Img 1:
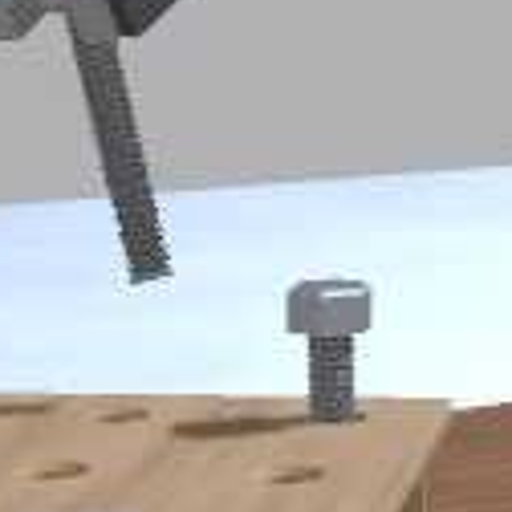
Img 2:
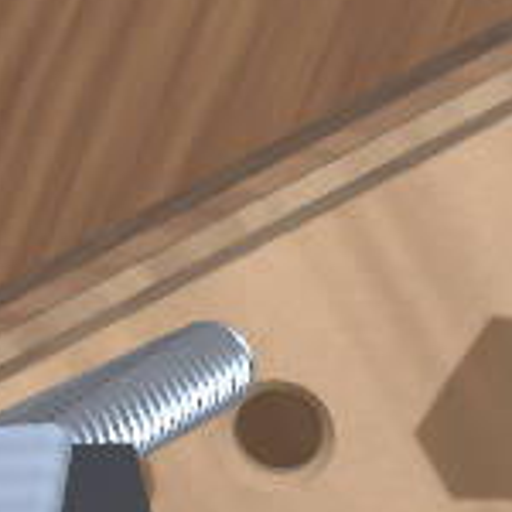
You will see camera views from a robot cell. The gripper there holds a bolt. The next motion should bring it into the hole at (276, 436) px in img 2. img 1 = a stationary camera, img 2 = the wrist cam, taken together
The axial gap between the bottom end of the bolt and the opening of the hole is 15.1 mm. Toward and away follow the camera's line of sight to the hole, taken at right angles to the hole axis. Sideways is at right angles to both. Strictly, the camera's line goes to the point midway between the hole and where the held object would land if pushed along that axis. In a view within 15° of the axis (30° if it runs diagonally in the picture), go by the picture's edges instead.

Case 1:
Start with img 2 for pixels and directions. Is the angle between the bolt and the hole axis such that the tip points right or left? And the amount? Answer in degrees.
right, 17°
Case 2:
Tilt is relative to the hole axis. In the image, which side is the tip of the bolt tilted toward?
Right
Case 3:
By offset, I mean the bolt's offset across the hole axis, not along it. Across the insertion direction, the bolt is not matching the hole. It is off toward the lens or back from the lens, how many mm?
Toward the lens, 7.8 mm.
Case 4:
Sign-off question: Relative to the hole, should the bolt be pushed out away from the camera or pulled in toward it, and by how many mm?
Out away from the camera, 7.8 mm
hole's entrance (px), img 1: [116, 414]
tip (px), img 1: [152, 279]
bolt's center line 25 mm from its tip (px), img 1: [103, 84]
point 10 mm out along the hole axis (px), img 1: [113, 333]
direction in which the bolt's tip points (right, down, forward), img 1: [0.25, 0.96, -0.10]
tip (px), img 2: [214, 364]
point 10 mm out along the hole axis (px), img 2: [259, 481]
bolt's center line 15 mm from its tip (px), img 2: [96, 424]
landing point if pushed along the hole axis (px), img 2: [244, 306]
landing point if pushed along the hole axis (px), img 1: [156, 398]
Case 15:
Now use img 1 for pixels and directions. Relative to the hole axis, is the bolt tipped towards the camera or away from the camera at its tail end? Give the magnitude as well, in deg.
away, 13°
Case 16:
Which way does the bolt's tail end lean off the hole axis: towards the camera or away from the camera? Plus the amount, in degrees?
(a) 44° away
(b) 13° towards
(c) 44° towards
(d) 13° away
d
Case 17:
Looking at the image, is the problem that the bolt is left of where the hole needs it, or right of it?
It's right of it.
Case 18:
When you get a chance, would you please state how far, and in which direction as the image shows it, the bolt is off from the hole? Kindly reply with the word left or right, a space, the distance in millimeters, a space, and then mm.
right 5.0 mm
